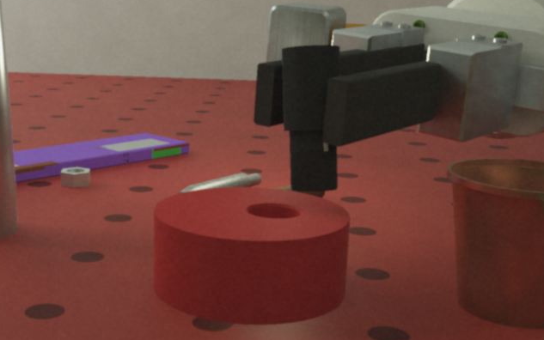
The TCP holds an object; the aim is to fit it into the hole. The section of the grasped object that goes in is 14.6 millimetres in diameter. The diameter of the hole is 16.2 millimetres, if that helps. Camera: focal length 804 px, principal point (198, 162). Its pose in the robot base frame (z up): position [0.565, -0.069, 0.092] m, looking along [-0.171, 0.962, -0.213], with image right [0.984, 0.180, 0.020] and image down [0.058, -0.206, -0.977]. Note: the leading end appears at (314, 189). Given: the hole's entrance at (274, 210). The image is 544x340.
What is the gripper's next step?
Tilt the object's top 4 degrees right and 9 degrees towards the camera, pivoting on its leading end. Shift the object 12 mm left and 5 mm towards the camera. Then guide it straight in.
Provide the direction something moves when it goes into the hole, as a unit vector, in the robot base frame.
[0.00, 0.00, -1.00]
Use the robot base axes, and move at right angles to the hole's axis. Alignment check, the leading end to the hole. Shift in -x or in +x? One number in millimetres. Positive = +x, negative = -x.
-12
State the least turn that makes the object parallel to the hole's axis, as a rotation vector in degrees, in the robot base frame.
[9, 5, 0]
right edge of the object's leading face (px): (336, 189)
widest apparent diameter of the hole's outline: 52 px
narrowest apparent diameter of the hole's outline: 14 px
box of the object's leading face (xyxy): [292, 187, 336, 191]
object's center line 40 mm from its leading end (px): (310, 61)
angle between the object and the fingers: 83 degrees
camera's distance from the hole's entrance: 25.1 cm
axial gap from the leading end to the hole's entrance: 6 mm
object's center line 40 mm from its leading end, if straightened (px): (320, 61)
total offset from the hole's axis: 13 mm
